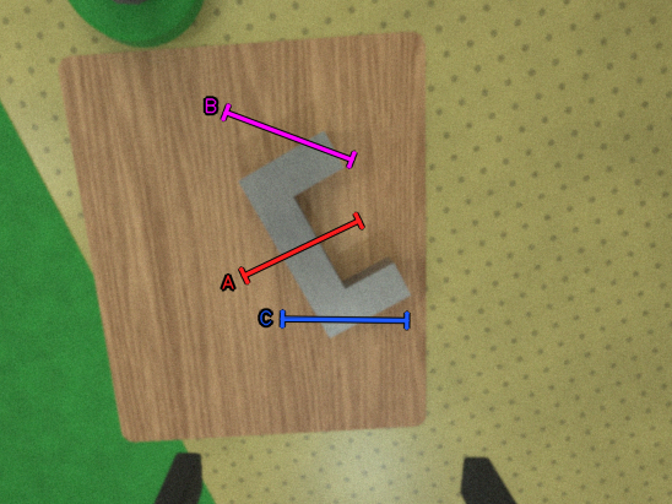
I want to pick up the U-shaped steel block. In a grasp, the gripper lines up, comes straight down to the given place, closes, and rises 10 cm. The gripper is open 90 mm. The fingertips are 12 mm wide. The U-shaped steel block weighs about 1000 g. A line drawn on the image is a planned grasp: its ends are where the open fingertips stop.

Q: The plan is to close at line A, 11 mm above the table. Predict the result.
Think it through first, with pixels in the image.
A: Open fingertips: [244, 275] and [358, 220]
Way in: clear.
The fingers overlap it by 13 mm from their tips.
Width at the pads: 26 mm
Once gripped, the pads press on it head-on.
Weight: about 1000 g
Center of mass: [317, 242], 13 mm horizontally from the middle of where it's gripped
The pads can hold that.
Answer: It's held firmly, and lifts cleanly.
